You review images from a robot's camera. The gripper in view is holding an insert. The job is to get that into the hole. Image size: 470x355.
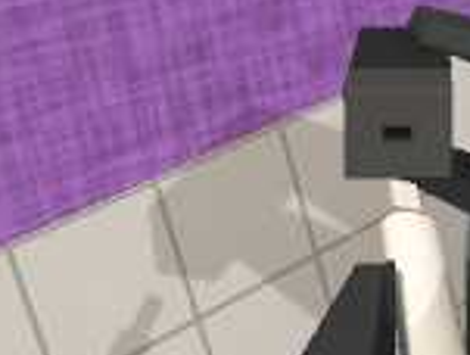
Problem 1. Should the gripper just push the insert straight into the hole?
Not yet. Swing the insert's tail end 8.4° to the left and 11.4° nearer to the camera, pivoting on its tip. Turn it 14.8° anticlockwise, as seen from its tail end. Move the insert 1 mm to the left and 3 mm nearer to the camera. Then push it straight in.
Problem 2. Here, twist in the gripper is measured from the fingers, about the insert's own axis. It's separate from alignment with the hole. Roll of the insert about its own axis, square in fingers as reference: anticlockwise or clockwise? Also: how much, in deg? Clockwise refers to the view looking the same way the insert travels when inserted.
Hard to tell from this view: probably between 20.0° clockwise and 10.0° anticlockwise. A closer look or another angle would help.
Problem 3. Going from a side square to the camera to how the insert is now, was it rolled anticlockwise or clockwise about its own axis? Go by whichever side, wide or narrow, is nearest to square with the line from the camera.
clockwise
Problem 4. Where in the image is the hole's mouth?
[397, 134]
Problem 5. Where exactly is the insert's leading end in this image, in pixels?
[401, 186]
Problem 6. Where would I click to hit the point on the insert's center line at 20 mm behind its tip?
[419, 281]
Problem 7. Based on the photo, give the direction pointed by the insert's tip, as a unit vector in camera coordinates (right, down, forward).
[-0.11, -0.46, 0.88]
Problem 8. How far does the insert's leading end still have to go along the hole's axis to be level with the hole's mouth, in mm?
11 mm
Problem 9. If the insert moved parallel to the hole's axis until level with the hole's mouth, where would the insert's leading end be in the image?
[403, 158]
